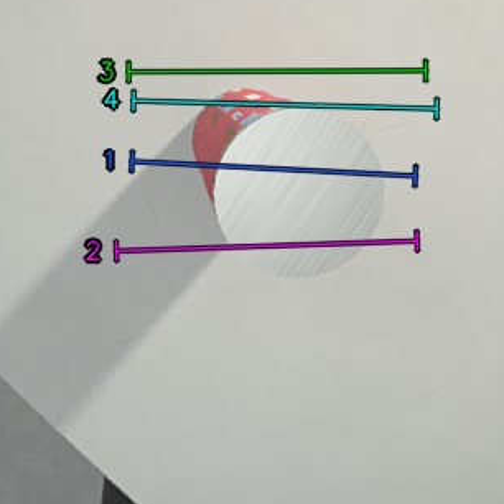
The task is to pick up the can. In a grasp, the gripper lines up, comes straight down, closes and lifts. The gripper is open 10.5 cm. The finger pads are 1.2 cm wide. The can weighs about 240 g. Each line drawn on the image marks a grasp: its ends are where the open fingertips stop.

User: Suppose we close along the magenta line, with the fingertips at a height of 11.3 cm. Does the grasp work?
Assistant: No.
